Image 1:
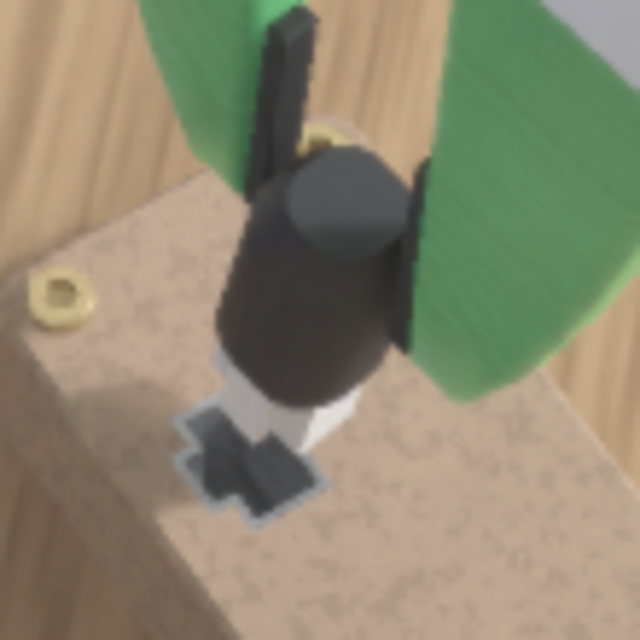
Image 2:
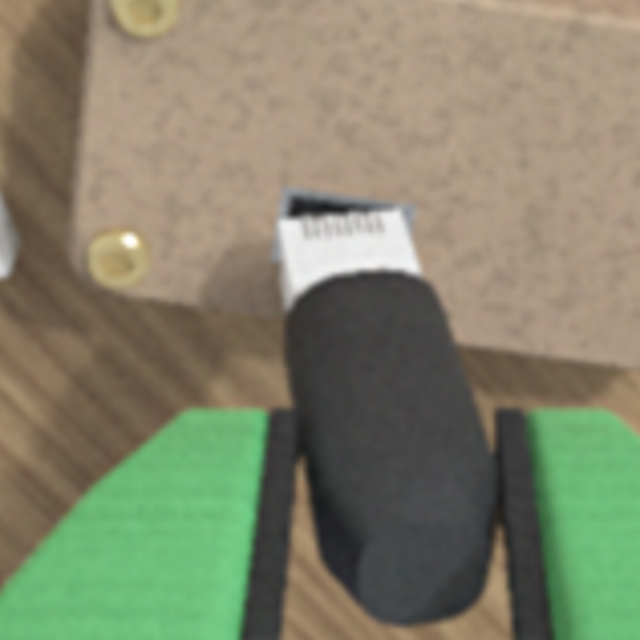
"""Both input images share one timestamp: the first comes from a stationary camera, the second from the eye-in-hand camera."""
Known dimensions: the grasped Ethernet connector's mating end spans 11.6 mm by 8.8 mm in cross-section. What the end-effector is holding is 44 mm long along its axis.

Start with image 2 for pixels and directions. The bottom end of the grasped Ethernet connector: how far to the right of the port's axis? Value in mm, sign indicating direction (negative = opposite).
0
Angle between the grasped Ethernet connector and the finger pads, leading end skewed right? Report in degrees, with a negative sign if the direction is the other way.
-10
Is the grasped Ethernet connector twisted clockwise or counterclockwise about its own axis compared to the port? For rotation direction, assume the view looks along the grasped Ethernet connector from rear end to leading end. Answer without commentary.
Counterclockwise
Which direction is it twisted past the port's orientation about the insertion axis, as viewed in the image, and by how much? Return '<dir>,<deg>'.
counterclockwise,9
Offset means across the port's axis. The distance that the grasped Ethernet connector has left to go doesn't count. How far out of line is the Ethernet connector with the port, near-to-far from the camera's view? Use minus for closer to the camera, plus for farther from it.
-3 mm
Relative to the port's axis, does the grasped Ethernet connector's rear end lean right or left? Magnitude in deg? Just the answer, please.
10° right
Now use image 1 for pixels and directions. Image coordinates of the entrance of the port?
(251, 452)
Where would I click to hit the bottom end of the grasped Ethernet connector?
(281, 389)
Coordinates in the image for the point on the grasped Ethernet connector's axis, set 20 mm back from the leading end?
(310, 308)
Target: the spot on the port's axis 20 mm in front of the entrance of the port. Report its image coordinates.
(257, 342)
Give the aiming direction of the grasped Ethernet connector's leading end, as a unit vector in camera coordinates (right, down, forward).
[-0.14, 0.38, 0.91]
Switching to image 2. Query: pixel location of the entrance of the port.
(343, 232)
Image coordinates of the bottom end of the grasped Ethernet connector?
(339, 244)
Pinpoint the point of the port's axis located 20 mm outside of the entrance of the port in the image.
(334, 346)
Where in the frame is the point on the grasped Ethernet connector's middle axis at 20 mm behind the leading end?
(372, 369)
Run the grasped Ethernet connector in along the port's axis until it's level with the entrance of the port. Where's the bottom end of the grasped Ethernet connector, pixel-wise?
(343, 204)
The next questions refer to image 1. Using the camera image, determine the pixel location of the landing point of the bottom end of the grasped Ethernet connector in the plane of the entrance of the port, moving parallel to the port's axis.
(278, 431)
